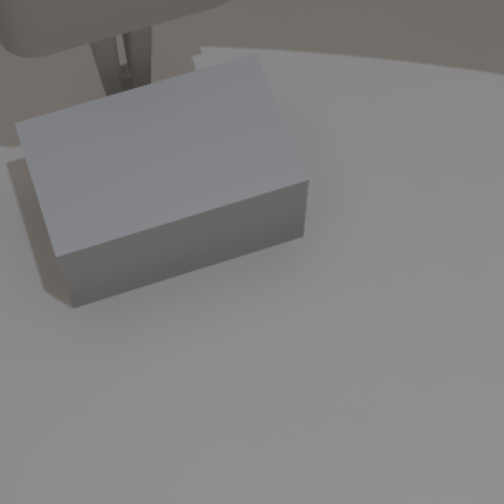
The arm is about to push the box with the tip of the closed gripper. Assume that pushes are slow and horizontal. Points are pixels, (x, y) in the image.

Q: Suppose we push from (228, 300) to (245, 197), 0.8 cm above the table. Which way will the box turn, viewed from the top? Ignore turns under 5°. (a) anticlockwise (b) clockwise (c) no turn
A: a
